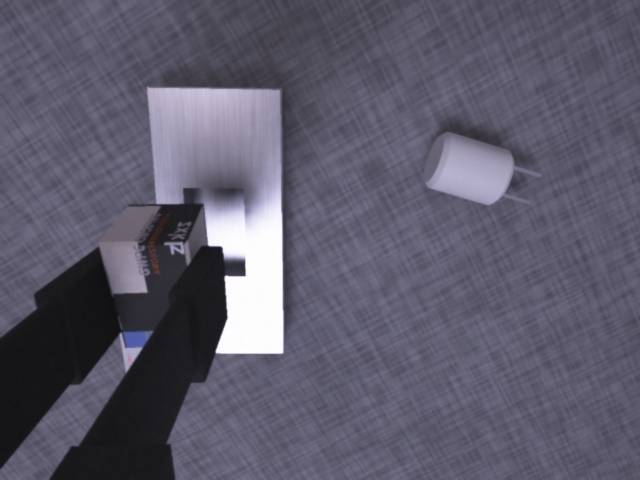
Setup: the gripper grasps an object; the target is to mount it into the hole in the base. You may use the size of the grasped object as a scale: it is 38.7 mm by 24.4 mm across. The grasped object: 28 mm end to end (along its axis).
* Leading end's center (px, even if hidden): (175, 252)
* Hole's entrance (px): (215, 233)
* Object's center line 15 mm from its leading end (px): (164, 275)
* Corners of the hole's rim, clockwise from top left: (182, 188), (243, 188), (246, 276), (188, 276)
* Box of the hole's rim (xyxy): [182, 188, 246, 276]
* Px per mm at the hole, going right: 2.2
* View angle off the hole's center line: 19.3°
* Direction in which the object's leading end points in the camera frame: [-0.08, -0.46, 0.89]
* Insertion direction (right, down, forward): [-0.02, -0.24, 0.97]
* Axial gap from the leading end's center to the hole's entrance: 38 mm
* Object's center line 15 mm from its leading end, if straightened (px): (160, 265)
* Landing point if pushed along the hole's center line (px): (203, 227)

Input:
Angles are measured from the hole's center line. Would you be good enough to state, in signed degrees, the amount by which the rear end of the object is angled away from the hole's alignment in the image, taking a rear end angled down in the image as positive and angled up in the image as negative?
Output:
+13.2°

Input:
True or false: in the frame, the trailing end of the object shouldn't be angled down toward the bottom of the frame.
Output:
True

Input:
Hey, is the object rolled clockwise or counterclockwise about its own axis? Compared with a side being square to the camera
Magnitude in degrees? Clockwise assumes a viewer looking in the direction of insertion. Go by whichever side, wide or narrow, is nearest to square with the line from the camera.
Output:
28.3° counterclockwise

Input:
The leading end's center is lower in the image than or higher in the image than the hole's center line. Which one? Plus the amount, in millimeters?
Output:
3 mm higher

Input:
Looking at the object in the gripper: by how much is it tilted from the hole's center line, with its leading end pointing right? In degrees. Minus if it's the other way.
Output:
-3.5

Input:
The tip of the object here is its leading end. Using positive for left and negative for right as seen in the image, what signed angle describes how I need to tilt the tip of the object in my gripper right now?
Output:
-3.5°
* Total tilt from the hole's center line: 13.7°
